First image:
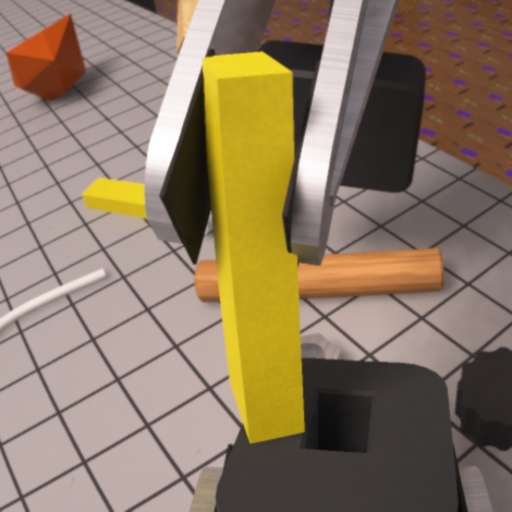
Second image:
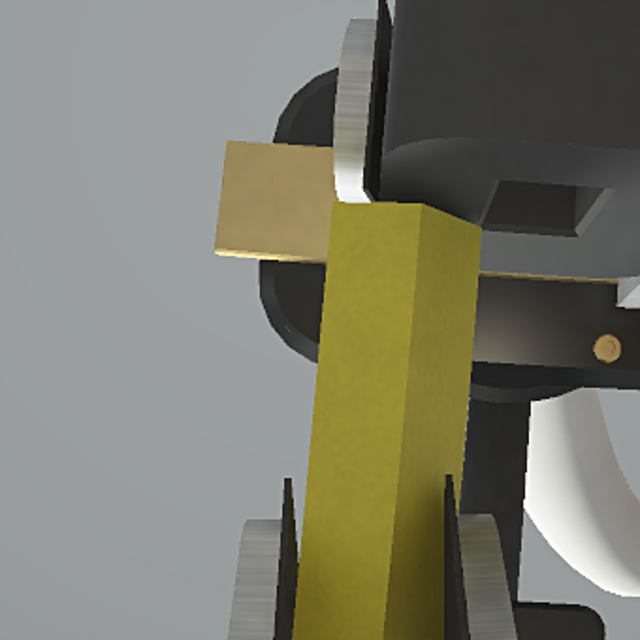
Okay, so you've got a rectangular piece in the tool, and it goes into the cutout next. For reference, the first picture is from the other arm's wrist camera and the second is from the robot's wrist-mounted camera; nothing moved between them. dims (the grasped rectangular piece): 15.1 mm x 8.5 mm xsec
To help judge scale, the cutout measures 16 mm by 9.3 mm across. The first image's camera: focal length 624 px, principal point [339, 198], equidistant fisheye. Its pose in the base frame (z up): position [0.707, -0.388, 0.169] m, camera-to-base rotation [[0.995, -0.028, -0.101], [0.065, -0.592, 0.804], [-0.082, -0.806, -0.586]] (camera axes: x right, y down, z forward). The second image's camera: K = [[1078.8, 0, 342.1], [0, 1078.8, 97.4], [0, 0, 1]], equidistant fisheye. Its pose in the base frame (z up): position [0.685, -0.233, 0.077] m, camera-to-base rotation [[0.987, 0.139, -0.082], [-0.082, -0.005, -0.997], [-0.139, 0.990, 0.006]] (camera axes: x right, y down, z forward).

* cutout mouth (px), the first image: [340, 418]
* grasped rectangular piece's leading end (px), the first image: [265, 406]
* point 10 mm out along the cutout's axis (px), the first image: [341, 364]
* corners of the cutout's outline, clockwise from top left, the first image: [317, 389], [372, 393], [366, 450], [303, 446]
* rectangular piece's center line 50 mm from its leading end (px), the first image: [243, 92]
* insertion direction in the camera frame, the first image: [-0.01, 0.97, 0.26]
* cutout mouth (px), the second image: [541, 211]
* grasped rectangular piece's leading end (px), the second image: [411, 215]
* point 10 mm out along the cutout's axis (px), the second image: [535, 317]
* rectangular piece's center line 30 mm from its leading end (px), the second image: [382, 539]
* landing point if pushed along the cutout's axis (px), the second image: [412, 201]
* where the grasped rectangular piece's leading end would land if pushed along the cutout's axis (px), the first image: [265, 413]
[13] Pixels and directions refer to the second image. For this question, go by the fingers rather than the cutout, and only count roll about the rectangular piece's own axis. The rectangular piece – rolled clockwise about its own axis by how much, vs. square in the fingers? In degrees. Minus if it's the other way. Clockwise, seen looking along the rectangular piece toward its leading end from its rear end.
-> -26
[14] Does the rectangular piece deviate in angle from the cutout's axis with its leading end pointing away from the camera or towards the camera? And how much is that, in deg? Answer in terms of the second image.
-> towards, 8 degrees
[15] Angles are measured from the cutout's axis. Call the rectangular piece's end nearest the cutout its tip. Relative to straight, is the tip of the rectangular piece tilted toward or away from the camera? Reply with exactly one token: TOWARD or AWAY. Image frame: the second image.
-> TOWARD
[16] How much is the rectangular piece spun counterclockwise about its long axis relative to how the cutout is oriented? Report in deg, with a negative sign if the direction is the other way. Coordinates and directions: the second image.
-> 25
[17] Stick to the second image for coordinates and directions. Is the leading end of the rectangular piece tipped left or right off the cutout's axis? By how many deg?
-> 0 degrees
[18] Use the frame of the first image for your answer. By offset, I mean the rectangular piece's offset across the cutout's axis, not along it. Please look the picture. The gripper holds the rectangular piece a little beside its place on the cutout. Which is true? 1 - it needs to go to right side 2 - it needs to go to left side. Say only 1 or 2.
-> 1
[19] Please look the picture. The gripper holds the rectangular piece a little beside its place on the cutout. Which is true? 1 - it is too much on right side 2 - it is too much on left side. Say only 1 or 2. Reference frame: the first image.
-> 2
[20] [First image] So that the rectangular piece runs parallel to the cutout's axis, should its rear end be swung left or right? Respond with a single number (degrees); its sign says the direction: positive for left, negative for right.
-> -1
